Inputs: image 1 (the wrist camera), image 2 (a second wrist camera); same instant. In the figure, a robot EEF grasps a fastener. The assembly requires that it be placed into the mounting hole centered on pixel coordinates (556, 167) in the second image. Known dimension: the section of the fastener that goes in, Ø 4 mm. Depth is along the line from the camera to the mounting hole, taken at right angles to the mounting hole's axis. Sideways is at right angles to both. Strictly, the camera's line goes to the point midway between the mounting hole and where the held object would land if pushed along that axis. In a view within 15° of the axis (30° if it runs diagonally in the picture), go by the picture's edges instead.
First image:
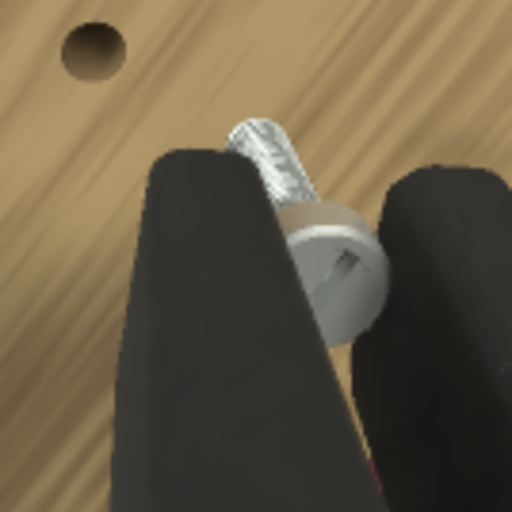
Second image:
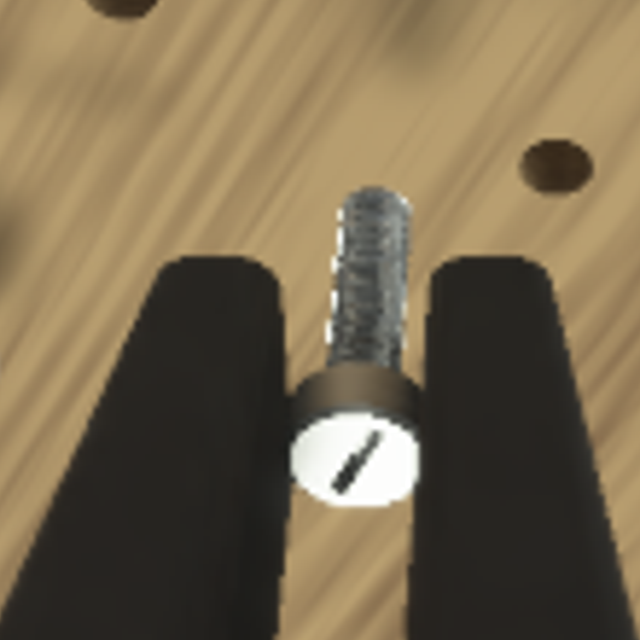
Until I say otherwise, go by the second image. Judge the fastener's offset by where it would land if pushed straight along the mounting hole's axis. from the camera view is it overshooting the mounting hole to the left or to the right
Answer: to the left
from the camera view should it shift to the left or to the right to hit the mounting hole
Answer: to the right
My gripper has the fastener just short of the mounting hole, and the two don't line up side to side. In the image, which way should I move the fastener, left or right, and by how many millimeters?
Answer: Right, 10.0 mm
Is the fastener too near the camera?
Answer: Yes
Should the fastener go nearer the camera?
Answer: No
